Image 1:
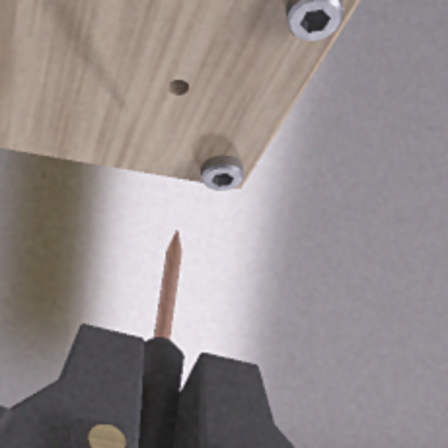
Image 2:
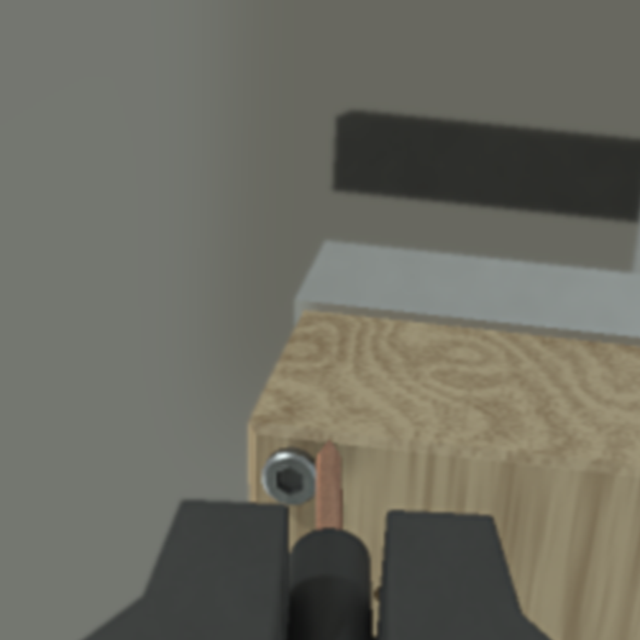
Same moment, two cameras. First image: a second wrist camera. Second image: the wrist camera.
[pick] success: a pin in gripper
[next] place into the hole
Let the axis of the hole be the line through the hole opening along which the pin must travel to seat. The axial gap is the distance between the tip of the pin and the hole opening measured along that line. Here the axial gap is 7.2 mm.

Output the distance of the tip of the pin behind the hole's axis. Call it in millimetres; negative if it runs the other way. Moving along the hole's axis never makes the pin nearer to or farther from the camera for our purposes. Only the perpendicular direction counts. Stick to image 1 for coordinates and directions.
24.4
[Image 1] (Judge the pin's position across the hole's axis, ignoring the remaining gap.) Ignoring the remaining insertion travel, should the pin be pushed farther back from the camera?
No.
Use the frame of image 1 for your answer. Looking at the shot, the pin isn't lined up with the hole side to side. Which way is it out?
Left
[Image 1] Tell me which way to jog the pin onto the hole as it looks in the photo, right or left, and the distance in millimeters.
Right, 0.7 millimeters
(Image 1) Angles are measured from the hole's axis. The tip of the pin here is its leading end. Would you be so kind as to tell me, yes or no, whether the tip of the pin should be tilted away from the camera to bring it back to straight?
No
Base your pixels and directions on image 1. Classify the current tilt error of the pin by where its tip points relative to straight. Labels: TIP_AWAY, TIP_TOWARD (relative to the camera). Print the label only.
TIP_AWAY
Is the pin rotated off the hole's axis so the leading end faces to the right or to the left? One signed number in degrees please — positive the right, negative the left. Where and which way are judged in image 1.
8
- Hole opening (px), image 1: (178, 87)
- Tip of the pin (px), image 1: (177, 230)
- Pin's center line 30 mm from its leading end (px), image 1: (153, 393)
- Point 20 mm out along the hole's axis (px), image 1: (181, 216)
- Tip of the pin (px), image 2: (329, 441)
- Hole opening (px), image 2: (385, 594)
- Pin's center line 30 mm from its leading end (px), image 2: (329, 604)
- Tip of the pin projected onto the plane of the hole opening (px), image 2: (339, 413)
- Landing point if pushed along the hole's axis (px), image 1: (176, 192)
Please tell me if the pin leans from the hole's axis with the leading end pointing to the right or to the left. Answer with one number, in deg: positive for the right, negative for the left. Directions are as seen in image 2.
-10
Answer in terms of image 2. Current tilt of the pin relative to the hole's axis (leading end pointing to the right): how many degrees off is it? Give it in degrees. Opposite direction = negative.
-10
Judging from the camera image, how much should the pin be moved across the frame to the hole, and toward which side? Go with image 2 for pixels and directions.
11.3 mm toward the right
